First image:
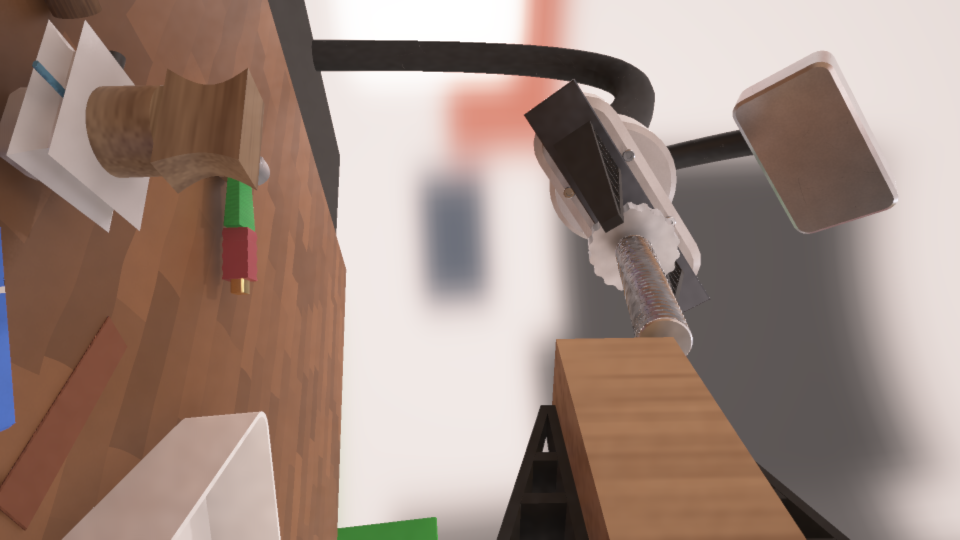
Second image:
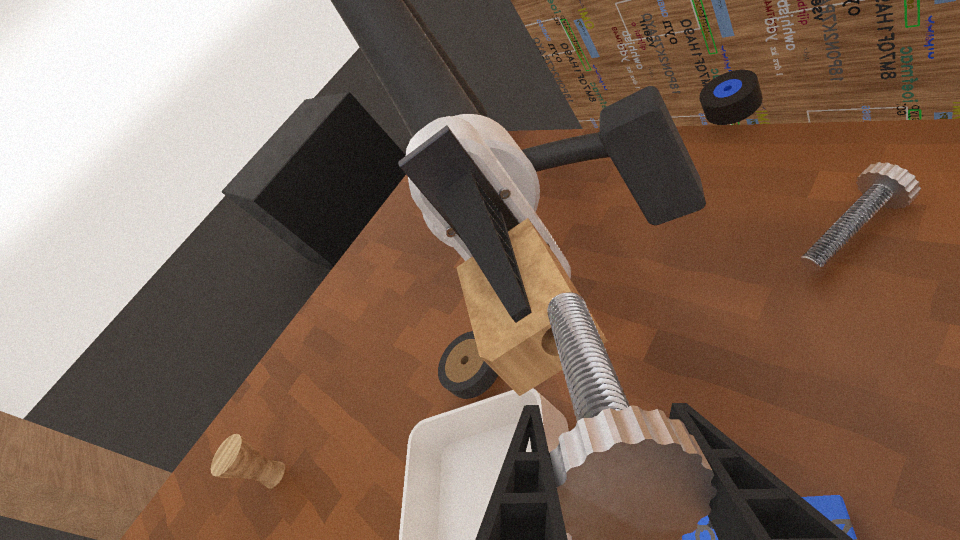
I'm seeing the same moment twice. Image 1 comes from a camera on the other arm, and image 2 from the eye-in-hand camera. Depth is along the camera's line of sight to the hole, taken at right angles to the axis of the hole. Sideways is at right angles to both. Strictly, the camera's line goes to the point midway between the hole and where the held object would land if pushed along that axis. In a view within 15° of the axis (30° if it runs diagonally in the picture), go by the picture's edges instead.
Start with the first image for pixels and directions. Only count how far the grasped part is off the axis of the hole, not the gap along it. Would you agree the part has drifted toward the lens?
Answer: Yes
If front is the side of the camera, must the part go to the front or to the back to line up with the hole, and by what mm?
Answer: To the back, 1.3 mm.
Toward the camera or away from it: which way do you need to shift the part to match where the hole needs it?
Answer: Away
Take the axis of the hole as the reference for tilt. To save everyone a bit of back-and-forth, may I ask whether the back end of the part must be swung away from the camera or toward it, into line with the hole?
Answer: Toward
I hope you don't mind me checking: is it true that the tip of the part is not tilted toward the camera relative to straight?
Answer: No
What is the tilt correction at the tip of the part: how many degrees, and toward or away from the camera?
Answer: 8° away from the camera
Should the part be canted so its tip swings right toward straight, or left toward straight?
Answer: Right
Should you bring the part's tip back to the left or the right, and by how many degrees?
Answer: The right, 7°
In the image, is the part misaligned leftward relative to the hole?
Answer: No
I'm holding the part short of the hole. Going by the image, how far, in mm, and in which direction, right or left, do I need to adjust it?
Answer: 12.7 mm, left
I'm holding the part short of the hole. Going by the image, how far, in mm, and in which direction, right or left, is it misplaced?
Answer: 12.7 mm, right
